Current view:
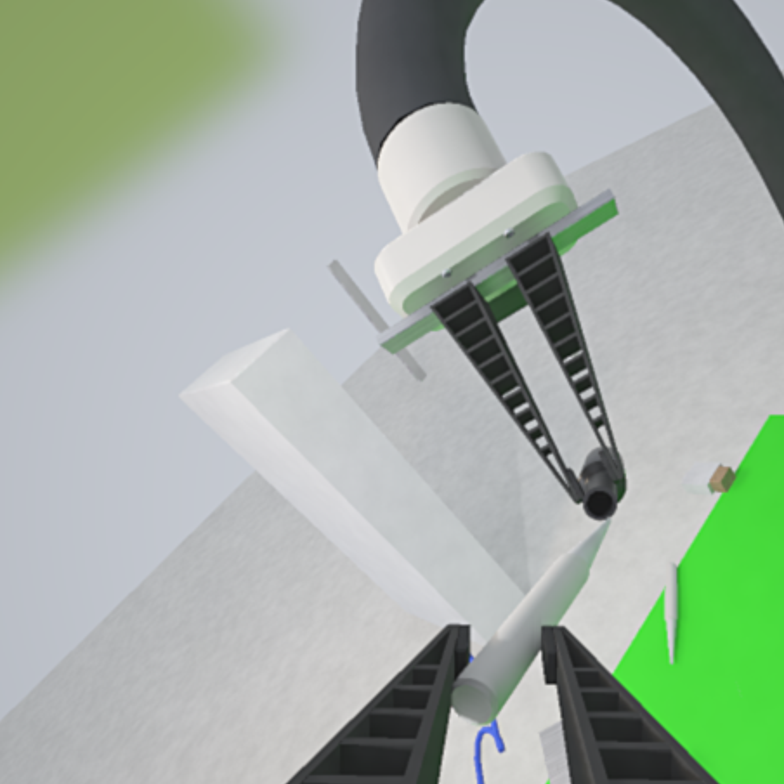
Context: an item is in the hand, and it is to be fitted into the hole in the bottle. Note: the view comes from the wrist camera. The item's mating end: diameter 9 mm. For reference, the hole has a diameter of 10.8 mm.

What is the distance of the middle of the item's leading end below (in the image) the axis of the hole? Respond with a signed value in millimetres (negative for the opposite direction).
0.6
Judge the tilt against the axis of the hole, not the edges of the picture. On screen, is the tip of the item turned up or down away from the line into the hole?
up
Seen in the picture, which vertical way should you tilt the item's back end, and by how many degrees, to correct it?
Up, 7°
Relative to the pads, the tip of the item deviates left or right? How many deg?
22° right
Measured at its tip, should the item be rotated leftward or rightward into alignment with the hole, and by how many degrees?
Leftward, 13°
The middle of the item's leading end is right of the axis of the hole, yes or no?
yes
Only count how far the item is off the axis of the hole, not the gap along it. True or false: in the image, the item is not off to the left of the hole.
True
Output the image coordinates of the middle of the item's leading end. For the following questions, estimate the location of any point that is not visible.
[609, 520]
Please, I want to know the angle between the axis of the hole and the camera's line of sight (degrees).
10
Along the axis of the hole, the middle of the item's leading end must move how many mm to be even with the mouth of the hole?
Can't tell exactly from nearly end-on: roughly 12 to 38 mm. A look from the side would help.
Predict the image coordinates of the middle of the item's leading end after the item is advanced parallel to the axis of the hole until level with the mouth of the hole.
[609, 505]
